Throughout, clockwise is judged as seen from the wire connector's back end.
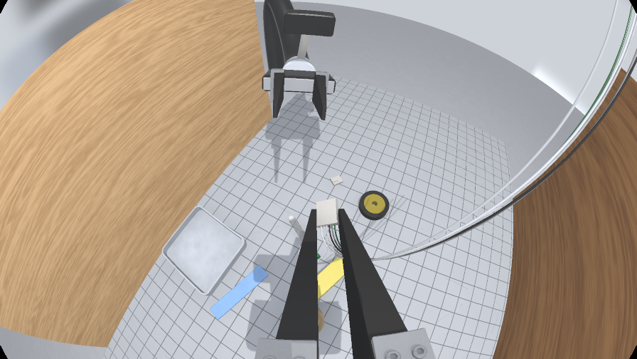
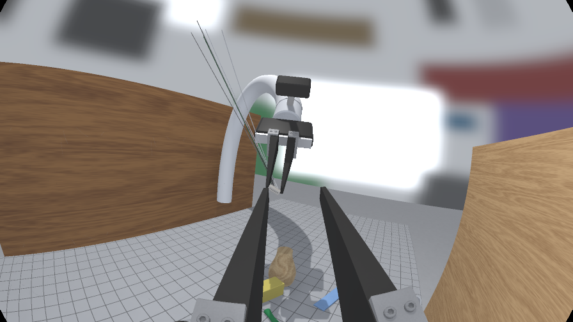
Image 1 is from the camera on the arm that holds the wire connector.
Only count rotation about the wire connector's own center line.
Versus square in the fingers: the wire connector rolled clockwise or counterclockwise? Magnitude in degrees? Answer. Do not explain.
Counterclockwise, 25°

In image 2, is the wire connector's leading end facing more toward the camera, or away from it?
Toward
